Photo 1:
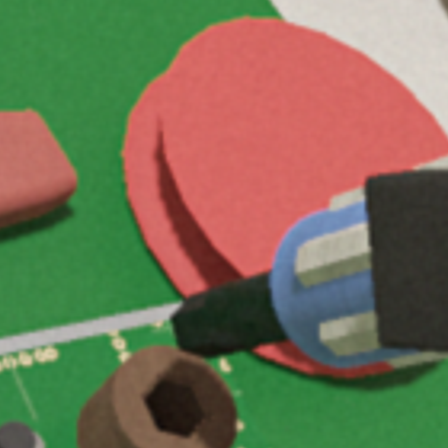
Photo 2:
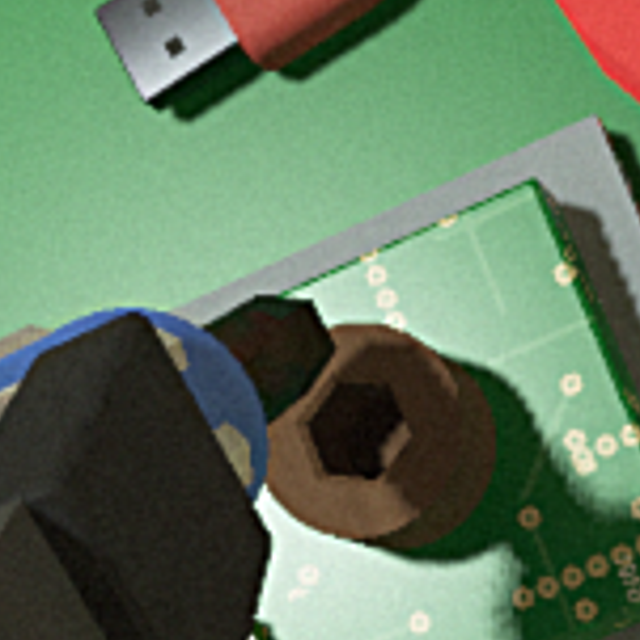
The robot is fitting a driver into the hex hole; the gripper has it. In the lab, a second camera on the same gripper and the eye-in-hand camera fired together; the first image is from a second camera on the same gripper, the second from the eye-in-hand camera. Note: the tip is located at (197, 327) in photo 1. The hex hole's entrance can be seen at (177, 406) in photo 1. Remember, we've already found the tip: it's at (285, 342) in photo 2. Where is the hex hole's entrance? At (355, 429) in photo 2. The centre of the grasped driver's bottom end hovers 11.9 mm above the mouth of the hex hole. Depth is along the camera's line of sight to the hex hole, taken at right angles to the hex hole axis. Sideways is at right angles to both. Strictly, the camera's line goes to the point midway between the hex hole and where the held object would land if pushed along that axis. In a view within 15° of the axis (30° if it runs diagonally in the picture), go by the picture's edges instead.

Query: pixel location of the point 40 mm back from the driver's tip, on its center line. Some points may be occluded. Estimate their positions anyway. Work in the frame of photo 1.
(363, 282)

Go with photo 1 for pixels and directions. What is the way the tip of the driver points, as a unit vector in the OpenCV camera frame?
[-0.63, 0.14, 0.77]

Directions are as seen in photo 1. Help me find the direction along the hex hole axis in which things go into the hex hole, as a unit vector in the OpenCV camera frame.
[-0.59, 0.48, 0.65]

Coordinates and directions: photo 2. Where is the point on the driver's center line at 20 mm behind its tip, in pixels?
(208, 393)

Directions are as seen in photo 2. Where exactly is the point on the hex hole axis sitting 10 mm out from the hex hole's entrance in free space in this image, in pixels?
(320, 413)

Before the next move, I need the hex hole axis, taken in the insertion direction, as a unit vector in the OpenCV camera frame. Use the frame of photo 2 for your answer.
[0.24, 0.13, 0.96]

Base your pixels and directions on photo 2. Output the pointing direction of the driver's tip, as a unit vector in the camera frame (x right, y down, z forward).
[0.21, -0.23, 0.95]

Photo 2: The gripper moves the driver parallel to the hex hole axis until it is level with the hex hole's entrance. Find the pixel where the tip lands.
(329, 365)

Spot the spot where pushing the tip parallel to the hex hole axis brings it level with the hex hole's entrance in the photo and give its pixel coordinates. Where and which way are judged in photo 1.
(157, 367)

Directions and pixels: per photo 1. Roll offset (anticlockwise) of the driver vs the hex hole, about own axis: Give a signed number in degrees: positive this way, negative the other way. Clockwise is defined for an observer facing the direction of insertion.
0

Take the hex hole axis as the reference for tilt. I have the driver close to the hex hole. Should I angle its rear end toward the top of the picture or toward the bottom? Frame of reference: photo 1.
Top

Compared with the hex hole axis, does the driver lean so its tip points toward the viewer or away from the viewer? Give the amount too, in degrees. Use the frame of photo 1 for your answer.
away, 15 deg

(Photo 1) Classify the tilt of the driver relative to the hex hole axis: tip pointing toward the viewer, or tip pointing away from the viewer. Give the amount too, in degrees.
away, 15 deg
